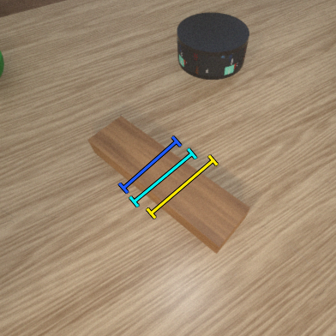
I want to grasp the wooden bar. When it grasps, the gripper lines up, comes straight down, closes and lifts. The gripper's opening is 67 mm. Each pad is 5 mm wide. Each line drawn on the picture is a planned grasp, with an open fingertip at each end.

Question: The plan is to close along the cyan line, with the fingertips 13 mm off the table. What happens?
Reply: It's held firmly, and lifts cleanly.
